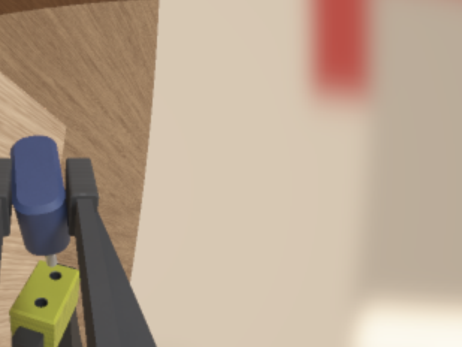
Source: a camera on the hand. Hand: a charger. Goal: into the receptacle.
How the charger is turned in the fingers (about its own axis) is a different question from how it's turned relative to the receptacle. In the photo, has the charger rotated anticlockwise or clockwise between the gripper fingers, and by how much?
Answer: It has rotated 4° anticlockwise between the fingers.

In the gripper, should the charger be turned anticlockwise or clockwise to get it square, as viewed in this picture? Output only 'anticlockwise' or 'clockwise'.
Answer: clockwise

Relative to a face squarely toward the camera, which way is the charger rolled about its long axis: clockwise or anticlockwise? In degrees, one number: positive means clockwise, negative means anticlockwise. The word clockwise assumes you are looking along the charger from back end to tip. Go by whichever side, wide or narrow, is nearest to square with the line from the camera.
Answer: 3

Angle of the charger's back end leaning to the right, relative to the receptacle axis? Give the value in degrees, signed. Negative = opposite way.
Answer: -7

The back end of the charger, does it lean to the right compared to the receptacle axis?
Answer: no

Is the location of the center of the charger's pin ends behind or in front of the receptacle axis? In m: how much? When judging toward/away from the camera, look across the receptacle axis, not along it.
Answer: 0.004 m in front

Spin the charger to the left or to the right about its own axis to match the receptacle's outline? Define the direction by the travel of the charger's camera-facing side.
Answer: left

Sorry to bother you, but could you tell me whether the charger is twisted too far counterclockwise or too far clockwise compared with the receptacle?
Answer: Counterclockwise

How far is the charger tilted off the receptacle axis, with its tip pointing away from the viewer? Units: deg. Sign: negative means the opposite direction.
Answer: 15

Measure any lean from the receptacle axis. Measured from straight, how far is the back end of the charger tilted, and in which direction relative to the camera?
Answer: 15°, toward the camera

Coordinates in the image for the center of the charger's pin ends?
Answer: [49, 244]

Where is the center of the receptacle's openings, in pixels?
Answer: [48, 288]

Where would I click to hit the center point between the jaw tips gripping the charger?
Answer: [38, 177]

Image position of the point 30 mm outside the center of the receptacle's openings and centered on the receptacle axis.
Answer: [49, 241]

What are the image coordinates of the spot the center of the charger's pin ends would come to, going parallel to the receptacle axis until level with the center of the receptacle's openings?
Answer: [49, 294]

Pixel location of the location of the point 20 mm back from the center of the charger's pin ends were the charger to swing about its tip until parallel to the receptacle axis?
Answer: [50, 205]

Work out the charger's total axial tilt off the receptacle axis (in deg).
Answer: 16

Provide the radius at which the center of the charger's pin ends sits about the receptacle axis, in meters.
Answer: 0.004
